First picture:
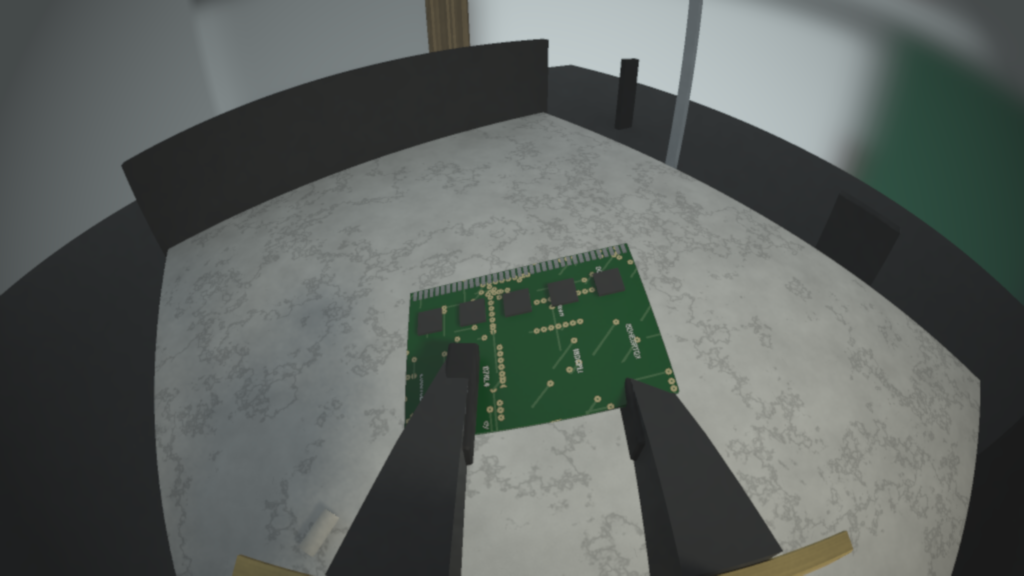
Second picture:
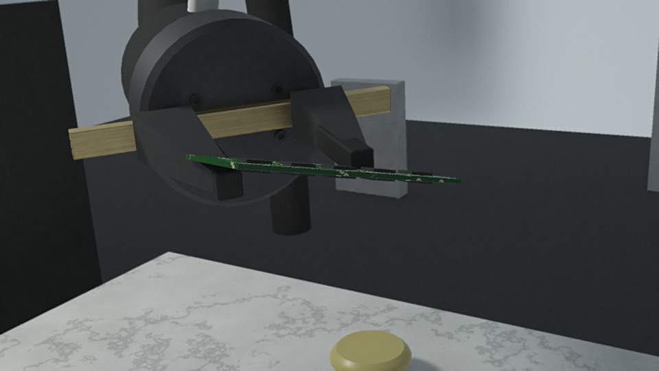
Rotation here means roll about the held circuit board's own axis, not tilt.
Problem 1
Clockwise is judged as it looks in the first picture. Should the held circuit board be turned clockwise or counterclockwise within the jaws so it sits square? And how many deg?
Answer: clockwise, 13 degrees
